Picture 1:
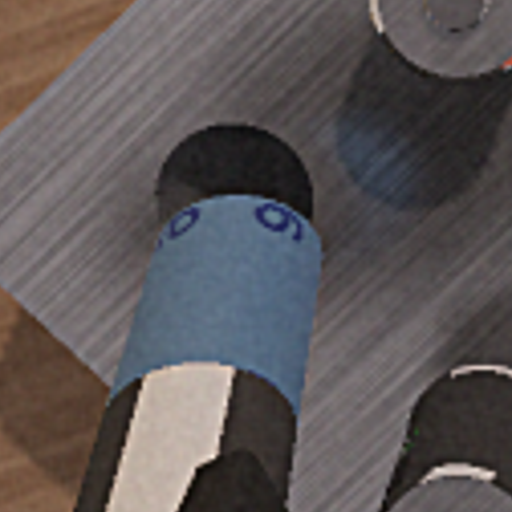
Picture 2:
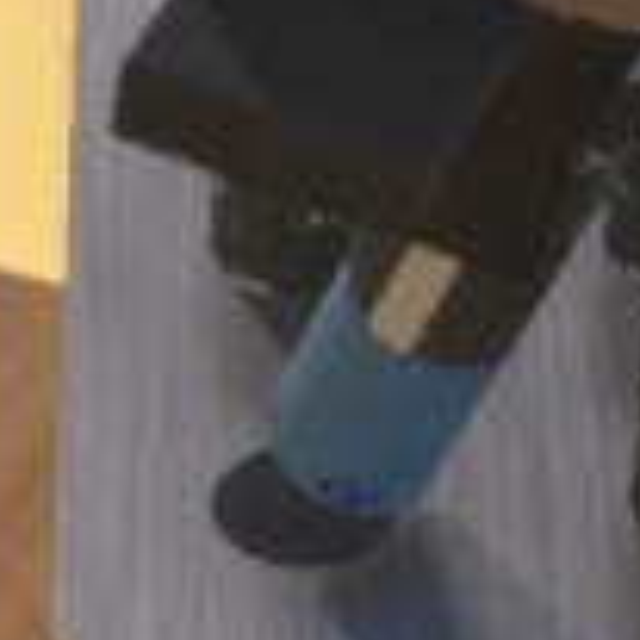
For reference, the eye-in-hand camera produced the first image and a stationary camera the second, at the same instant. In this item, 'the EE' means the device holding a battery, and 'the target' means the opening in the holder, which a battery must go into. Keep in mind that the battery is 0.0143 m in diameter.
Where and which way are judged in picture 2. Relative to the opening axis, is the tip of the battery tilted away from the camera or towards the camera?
Away
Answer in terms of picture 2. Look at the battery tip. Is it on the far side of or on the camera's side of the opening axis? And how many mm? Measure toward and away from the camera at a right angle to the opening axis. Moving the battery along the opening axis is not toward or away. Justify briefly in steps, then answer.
Picture 2: tip at (349, 444), opening at (303, 504)
Picture 1: tip at (240, 254), opening at (234, 199)
Let g be the gap along the axis, d the offset away from picture 2's camera, and s the offset to the right in picture 2
s ≈ 3.6 mm
In picture 2 it looks 4.7 mm out along the axis: 0.74 g + 0.67 d = 4.7
In picture 1 it looks 3.2 mm out along the axis: 0.47 g - 0.88 d + 0.09 s = 3.2
Solving: g = 6.3 mm, d = 0.1 mm
Final answer: Far side, 0.1 mm
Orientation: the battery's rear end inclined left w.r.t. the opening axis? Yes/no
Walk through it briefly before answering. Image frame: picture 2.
Tip at (349, 444)
20 mm back along its center line: (443, 282)
If it were straight, that would be at (350, 244)
The difference has a component of 92.1 px right
At about 13.34 px/mm, that's 92.1 / 13.34 = 6.9 mm
Its rear end leans asin(6.9 / 20) = 20° that way, so its tip points left
Final answer: No
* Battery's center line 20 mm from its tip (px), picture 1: (196, 448)
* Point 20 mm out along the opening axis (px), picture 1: (147, 298)
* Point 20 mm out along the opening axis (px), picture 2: (303, 309)
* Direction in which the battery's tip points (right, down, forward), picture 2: [-0.35, 0.56, 0.75]
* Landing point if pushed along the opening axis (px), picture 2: (348, 504)
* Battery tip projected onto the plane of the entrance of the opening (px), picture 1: (262, 225)
